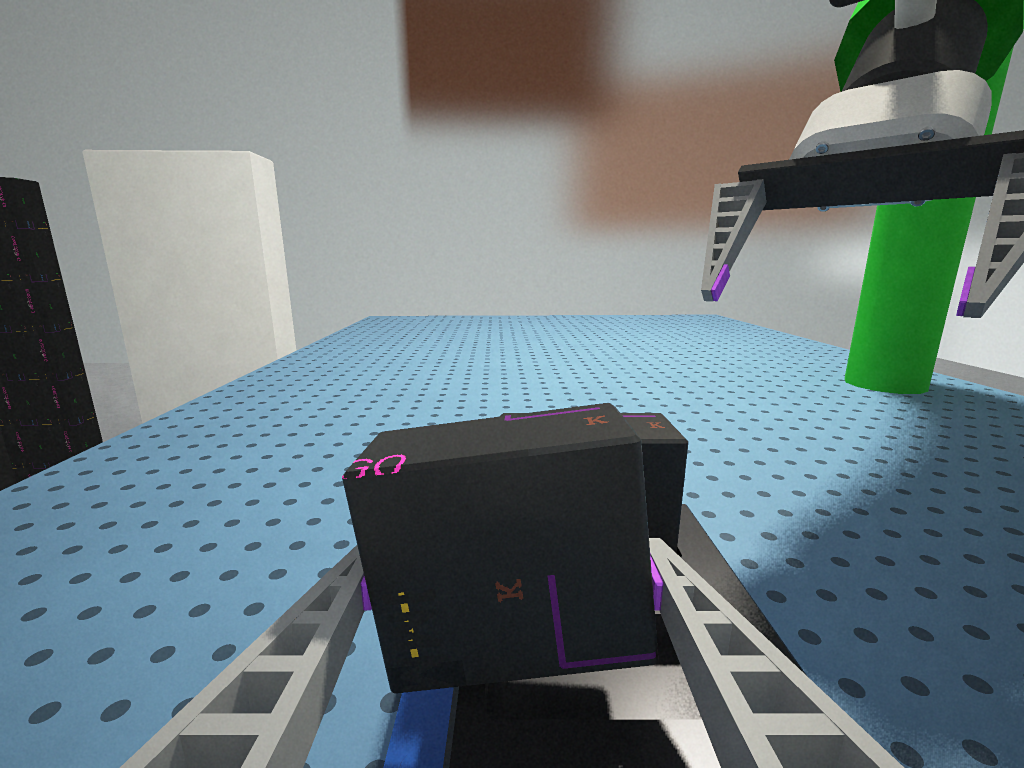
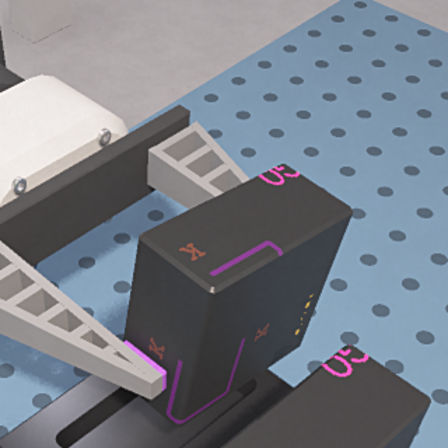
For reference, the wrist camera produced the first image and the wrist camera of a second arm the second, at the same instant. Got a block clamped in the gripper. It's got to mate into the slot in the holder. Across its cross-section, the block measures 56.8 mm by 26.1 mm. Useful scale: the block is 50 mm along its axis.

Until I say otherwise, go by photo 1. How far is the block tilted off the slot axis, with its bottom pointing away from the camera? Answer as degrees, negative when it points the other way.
-2
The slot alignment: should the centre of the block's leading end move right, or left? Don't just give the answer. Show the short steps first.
Bottom at [522, 636], slot at [614, 660]
Gap along the axis ≈ 5.8 mm
Pushed straight in, it lands at [522, 656]
Its miss has a component of 92.5 px left
Scale that way ≈ 4.29 px/mm
Offset = 92.5 / 4.29 = 21.6 mm
Answer: right
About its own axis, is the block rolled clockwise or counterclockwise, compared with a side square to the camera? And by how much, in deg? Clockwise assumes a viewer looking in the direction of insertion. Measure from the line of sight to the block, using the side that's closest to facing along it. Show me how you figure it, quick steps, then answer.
Across its bottom, its midline runs from [407, 649] to [639, 623]
Square to the camera, that would run from [405, 658] to [636, 615]
So it's rolled about 5° clockwise
Answer: clockwise, 5 degrees
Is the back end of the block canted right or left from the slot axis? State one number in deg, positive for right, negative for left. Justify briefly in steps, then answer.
Bottom at [522, 636]
50 mm back along its center line: [492, 434]
If it were straight, that would be at [524, 437]
The difference has a component of 32.9 px left
At about 4.74 px/mm, that's 32.9 / 4.74 = 6.9 mm
Its back end leans asin(6.9 / 50) = 8° that way, so its bottom points right
Answer: -8
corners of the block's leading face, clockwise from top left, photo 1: [417, 614], [627, 589], [655, 665], [394, 693]
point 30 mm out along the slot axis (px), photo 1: [622, 549]
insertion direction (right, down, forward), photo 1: [0.00, 0.96, 0.26]
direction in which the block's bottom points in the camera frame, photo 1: [0.13, 0.97, 0.21]
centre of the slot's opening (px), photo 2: [158, 410]
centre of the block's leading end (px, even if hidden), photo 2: [212, 361]
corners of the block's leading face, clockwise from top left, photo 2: [119, 377], [241, 303], [298, 346], [177, 427]
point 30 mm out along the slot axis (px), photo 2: [160, 340]
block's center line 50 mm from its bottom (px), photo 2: [251, 221]
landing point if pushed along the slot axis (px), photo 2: [210, 374]
